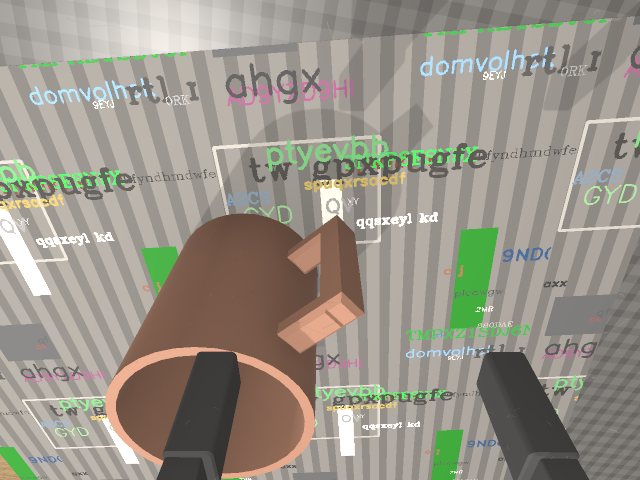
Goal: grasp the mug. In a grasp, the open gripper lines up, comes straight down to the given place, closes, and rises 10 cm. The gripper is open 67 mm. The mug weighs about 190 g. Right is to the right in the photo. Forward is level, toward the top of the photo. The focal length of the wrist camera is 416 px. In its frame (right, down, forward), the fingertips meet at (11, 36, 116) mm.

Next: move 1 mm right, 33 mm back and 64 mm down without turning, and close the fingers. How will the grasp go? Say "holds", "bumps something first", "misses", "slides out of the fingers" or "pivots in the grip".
holds

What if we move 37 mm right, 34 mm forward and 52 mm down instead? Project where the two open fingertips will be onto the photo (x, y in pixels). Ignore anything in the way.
(363, 180) and (559, 180)

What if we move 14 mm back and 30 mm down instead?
(257, 331) and (444, 331)

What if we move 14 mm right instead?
(289, 368) and (529, 369)

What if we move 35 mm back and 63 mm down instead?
(271, 313) and (419, 313)

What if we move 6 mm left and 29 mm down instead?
(235, 302) and (433, 302)

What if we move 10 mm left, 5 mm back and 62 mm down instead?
(242, 259) and (405, 259)

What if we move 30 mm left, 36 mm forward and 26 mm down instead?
(139, 211) and (370, 210)

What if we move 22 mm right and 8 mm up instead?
(316, 390) and (571, 390)
